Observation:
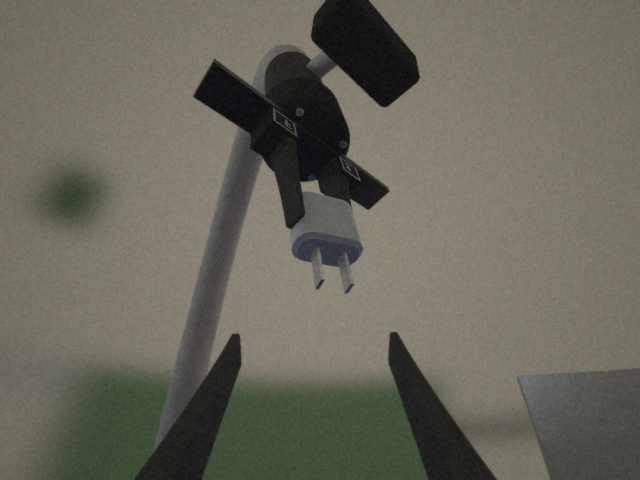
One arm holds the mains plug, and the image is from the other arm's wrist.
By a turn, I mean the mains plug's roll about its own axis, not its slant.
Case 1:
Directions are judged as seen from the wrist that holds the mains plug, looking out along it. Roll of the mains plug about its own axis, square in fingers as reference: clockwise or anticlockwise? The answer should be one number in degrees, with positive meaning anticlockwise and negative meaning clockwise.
-19

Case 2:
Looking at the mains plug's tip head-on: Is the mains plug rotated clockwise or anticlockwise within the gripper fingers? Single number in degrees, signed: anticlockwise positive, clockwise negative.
+19

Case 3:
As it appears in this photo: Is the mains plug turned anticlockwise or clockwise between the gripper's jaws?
Anticlockwise

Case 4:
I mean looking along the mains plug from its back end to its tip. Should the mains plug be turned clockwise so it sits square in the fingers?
No
